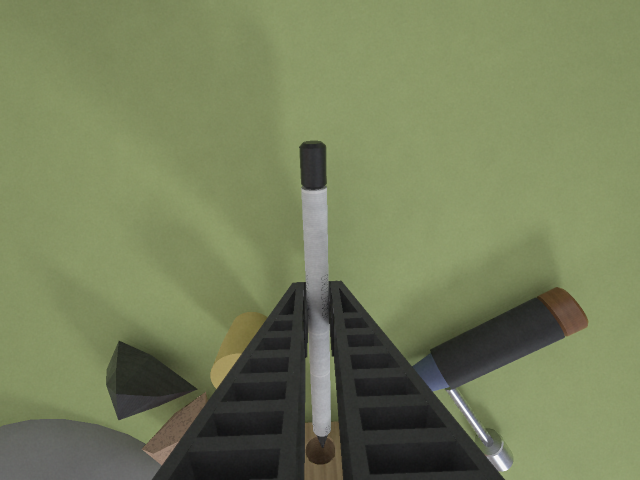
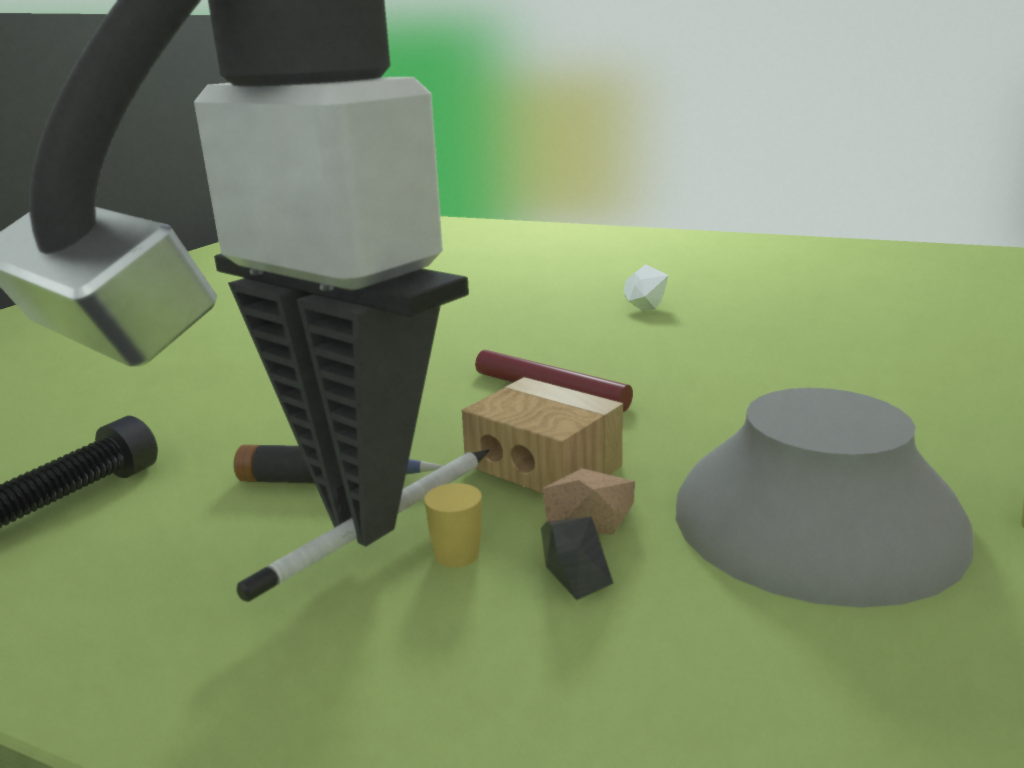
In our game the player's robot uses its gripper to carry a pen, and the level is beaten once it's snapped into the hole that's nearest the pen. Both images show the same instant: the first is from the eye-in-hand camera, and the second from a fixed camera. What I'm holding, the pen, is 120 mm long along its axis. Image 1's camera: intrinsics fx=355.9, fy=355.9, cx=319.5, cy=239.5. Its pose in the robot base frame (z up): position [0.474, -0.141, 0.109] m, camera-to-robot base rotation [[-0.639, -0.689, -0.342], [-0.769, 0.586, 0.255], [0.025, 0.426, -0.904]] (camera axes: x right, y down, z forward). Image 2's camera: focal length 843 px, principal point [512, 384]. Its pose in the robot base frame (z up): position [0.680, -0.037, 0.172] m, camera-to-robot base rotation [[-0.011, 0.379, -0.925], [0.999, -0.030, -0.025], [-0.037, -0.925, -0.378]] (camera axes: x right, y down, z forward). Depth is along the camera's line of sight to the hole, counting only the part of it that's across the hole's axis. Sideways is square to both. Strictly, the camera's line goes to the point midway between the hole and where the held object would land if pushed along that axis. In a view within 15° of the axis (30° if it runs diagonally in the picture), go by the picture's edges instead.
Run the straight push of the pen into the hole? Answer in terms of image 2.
Yes. It's lined up and straight, so push it straight in.
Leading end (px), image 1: [322, 447]
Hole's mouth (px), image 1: [320, 449]
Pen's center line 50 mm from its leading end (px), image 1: [319, 351]
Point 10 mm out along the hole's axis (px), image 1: [319, 432]
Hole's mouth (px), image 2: [491, 449]
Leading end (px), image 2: [489, 449]
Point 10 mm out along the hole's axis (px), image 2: [475, 458]
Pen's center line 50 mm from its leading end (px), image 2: [402, 500]
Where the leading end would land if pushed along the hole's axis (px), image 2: [489, 449]
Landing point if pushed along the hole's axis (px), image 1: [322, 447]
